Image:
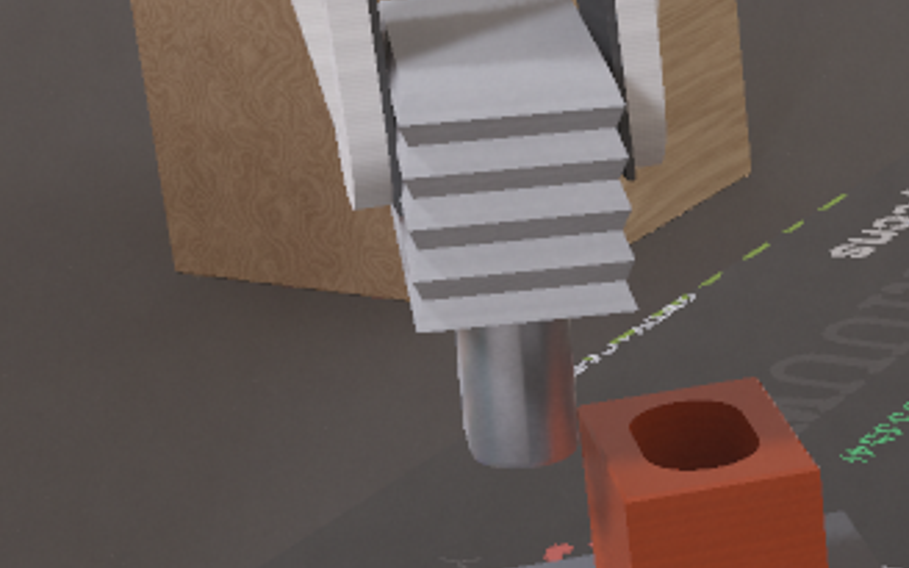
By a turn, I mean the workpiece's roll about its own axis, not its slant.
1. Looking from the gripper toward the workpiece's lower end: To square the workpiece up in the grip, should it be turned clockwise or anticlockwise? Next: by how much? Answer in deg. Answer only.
3° anticlockwise
